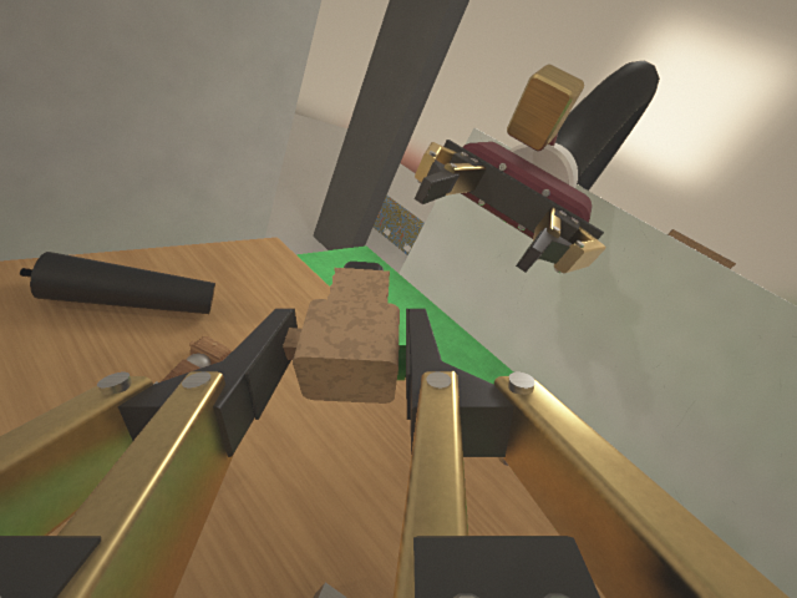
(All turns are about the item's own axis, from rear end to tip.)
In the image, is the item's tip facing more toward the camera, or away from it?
Away
